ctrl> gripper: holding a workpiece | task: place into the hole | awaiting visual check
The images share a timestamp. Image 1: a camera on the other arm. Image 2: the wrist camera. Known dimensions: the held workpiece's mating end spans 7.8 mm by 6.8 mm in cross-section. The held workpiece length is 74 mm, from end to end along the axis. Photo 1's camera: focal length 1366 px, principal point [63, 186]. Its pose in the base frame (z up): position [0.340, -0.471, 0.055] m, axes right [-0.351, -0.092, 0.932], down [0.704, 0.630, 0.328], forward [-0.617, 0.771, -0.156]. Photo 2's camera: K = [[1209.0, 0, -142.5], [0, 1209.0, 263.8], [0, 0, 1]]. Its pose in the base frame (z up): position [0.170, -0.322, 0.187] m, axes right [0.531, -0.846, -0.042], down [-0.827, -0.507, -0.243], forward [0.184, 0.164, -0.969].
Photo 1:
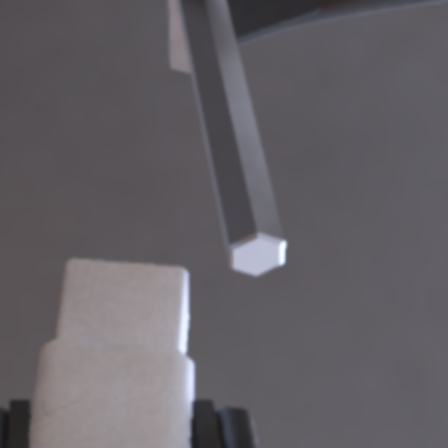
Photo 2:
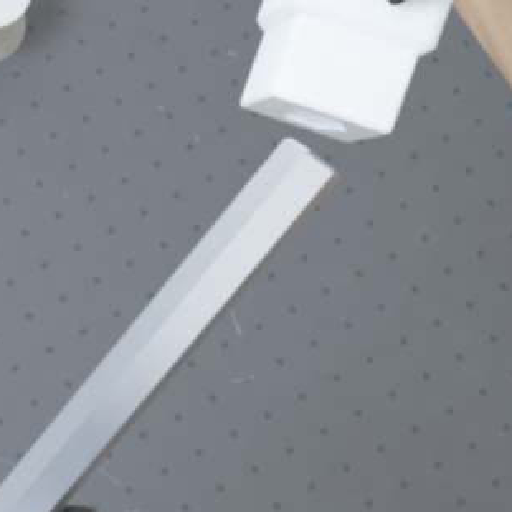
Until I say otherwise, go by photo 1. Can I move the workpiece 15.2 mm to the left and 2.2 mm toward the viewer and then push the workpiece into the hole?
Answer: Not yet. Swing the workpiece's tail end 11° to the right and 18° toward the viewer, pivoting on its tip. Then make that move, and slide it straight in.
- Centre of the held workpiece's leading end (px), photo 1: [257, 257]
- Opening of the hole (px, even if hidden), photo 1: [129, 288]
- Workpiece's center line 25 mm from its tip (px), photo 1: [228, 124]
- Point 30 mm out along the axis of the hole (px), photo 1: [151, 80]
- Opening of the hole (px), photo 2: [311, 119]
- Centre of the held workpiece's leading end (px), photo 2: [314, 155]
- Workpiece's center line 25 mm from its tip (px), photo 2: [175, 323]
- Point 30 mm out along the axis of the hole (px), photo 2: [233, 343]
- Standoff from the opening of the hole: 6.8 mm
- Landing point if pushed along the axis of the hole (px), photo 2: [334, 99]
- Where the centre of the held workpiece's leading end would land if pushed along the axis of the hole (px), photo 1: [254, 307]
